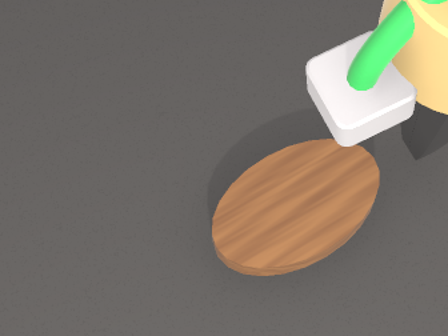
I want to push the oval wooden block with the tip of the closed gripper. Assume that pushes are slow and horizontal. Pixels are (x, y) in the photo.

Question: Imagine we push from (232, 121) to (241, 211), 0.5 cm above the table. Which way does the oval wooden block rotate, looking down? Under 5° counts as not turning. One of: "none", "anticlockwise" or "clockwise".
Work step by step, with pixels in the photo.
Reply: In the photo, it goes mostly down.
The center of mass is at (296, 206).
The push's line passes left of the center of mass.
Pushing down, left of the center of mass, turns it counterclockwise.
Answer: anticlockwise
